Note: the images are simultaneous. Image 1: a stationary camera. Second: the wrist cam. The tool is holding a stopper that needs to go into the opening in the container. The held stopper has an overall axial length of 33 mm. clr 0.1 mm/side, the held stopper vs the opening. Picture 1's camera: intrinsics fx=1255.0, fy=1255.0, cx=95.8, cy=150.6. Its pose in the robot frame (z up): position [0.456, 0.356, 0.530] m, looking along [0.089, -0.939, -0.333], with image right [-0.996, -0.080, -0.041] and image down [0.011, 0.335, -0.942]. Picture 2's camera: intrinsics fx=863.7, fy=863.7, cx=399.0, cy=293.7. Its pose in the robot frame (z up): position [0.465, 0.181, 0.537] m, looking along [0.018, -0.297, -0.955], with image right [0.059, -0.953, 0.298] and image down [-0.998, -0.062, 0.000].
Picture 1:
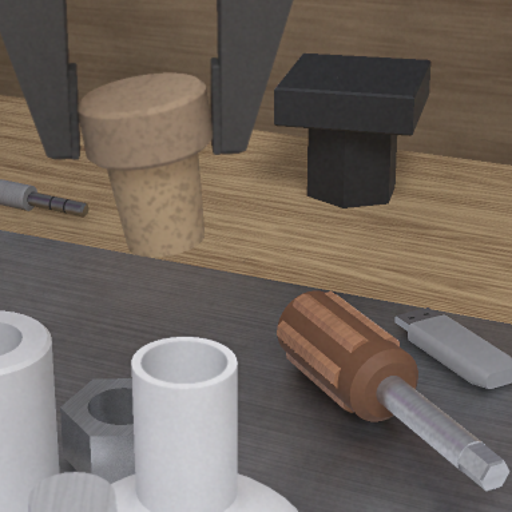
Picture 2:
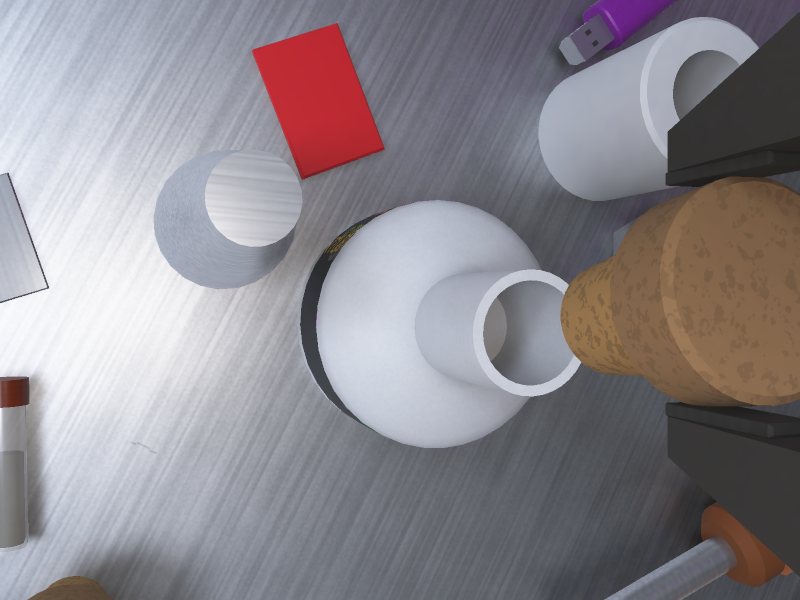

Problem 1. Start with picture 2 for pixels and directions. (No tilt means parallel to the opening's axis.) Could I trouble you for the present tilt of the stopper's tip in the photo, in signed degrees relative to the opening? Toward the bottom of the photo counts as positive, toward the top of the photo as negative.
+8°
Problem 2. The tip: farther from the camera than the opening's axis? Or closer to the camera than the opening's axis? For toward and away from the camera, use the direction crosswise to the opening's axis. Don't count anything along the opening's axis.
Closer
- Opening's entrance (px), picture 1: [184, 361]
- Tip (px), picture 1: [166, 240]
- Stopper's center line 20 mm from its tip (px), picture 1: [150, 151]
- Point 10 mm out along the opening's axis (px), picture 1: [183, 321]
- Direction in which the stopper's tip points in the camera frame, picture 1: [0.18, 0.93, 0.32]
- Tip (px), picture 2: [610, 319]
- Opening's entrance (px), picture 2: [531, 332]
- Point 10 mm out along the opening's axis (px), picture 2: [557, 335]
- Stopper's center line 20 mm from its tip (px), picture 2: [694, 301]
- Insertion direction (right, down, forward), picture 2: [-0.30, 0.00, 0.95]
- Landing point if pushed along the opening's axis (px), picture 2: [522, 314]
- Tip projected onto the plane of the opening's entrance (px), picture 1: [169, 366]
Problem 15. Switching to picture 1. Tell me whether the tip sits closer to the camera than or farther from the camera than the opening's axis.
Closer
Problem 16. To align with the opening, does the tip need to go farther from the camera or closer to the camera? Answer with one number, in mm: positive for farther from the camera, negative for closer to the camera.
2.0
